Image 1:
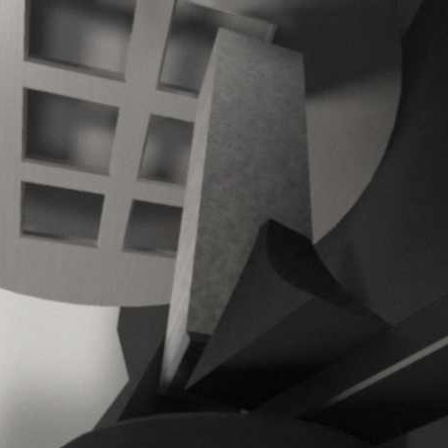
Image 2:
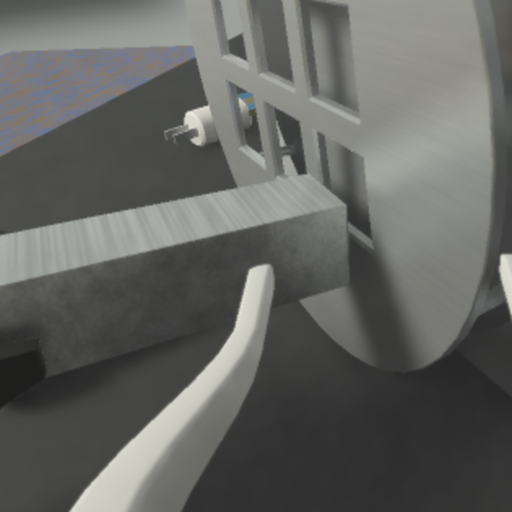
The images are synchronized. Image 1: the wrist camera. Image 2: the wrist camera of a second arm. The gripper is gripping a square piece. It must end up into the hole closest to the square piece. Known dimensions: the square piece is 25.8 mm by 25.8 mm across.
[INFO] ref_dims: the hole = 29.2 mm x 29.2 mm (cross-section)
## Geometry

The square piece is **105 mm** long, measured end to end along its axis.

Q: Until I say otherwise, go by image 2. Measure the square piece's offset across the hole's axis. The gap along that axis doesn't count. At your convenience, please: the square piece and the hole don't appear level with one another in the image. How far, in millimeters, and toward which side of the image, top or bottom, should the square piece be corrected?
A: Toward the top, 9.3 mm

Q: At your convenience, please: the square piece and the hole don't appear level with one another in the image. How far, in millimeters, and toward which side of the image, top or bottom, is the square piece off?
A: Toward the bottom, 9.3 mm

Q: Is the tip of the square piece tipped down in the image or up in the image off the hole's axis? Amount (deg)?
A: down, 6°

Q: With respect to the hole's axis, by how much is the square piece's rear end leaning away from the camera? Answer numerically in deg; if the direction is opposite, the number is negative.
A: 0

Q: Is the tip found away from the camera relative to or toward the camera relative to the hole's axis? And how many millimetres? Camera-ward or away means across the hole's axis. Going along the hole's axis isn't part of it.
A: away, 5.5 mm

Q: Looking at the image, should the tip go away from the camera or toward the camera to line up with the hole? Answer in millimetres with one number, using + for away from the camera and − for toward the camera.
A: -5.5

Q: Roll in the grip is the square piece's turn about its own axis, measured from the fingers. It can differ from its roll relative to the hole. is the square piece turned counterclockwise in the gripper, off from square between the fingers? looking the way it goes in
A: yes

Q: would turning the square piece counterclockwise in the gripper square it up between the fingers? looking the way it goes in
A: no

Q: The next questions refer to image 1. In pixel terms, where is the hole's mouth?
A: (214, 58)

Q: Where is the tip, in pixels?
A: (248, 74)

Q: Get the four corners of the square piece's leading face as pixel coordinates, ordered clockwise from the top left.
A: (222, 30), (297, 53), (271, 114), (202, 95)

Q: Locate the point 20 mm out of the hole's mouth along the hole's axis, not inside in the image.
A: (217, 95)

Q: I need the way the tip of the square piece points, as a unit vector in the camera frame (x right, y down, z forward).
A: [0.02, -0.78, 0.62]

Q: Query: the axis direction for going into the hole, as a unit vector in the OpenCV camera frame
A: [-0.08, -0.76, 0.64]

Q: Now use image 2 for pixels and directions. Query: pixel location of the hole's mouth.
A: (341, 189)

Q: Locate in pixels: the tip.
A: (331, 226)

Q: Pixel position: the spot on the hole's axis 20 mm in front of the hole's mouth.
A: (280, 211)

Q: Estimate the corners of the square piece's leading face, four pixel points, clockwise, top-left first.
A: (314, 177), (347, 206), (349, 278), (317, 244)

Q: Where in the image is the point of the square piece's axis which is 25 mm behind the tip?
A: (250, 247)

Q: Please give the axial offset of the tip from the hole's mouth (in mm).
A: 4.9 mm

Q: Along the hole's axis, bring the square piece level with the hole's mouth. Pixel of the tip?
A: (345, 221)

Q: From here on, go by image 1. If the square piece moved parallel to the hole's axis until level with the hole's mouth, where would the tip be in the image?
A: (247, 66)

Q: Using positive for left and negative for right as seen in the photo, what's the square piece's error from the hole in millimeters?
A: -10.0 mm

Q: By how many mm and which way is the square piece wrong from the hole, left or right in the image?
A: 10.0 mm right

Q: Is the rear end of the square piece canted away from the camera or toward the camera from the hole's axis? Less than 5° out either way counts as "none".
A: none

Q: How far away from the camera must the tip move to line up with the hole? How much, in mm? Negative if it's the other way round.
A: -4.1

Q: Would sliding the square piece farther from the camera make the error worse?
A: Yes
